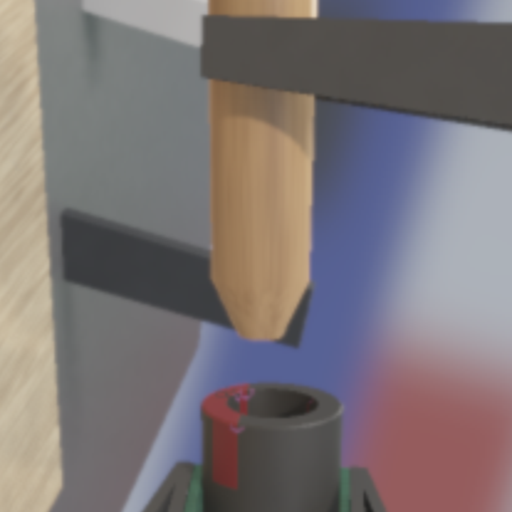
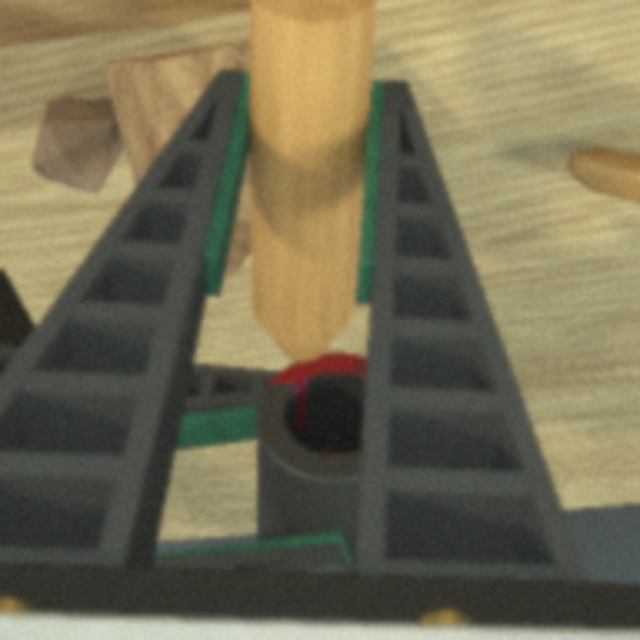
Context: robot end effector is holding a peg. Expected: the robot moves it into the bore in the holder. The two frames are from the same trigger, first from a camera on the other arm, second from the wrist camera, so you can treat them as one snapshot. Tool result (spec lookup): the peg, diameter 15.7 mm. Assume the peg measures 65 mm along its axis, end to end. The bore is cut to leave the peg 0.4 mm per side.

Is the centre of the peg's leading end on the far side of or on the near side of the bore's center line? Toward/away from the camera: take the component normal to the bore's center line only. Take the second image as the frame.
far side
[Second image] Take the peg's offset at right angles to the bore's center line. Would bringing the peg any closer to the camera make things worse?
No
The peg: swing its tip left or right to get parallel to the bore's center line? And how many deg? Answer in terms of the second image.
0 degrees
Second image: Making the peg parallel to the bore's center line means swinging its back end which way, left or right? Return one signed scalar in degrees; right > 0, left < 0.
0
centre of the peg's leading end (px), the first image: [260, 335]
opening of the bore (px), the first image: [272, 402]
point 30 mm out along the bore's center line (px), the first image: [275, 232]
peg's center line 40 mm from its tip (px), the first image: [262, 75]
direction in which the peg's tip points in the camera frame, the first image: [-0.06, 0.94, 0.35]
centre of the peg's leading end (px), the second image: [303, 342]
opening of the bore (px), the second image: [335, 411]
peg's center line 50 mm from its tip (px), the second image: [310, 83]
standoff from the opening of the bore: 14 mm
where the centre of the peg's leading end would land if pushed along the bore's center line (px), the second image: [301, 400]
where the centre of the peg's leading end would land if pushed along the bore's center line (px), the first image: [259, 412]
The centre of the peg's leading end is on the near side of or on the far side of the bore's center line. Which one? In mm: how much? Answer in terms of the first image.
near side, 5 mm
